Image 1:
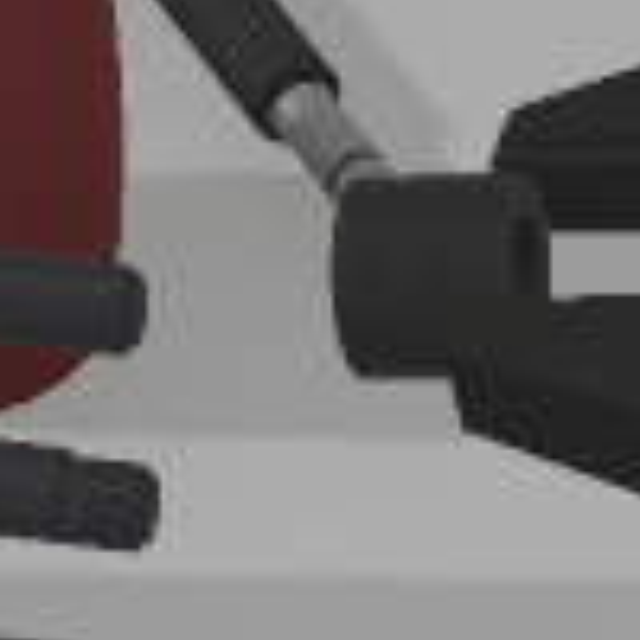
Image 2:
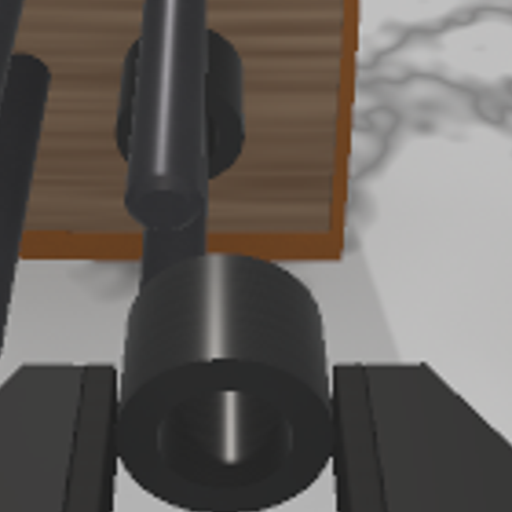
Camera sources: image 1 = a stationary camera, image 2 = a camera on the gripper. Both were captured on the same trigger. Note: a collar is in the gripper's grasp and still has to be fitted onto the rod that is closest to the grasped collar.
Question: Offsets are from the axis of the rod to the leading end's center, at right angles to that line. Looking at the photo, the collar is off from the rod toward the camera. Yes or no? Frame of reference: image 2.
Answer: Yes
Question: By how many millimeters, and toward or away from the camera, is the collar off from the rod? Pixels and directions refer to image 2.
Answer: 1.3 mm toward the camera.
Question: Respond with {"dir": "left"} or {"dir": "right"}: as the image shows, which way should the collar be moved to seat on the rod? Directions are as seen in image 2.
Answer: {"dir": "left"}
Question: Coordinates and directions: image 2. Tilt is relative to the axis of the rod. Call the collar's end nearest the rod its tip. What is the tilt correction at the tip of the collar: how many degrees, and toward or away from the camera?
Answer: 10.2° toward the camera
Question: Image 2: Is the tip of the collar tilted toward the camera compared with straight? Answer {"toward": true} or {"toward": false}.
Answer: {"toward": false}
